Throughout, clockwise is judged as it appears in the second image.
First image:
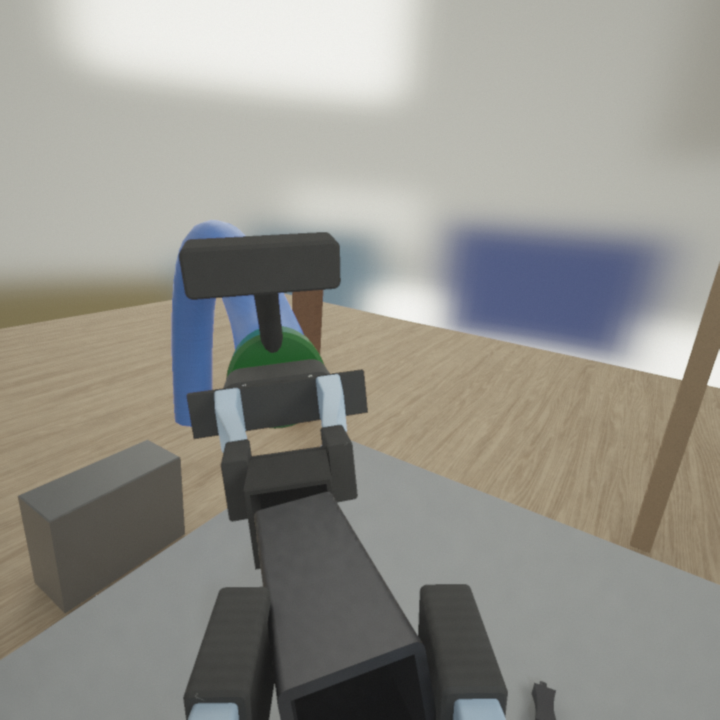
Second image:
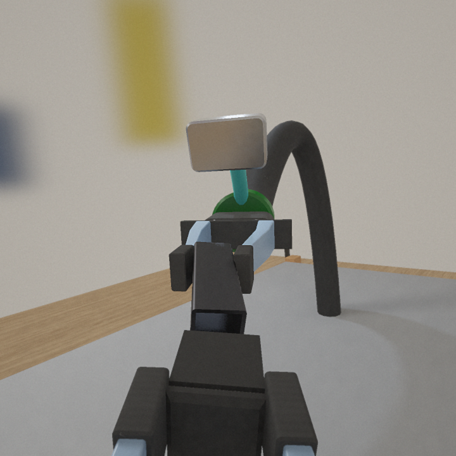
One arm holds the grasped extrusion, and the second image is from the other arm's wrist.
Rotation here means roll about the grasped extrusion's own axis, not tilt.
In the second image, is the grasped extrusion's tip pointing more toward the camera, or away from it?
toward
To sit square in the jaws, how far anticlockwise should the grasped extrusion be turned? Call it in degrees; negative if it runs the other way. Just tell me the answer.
10
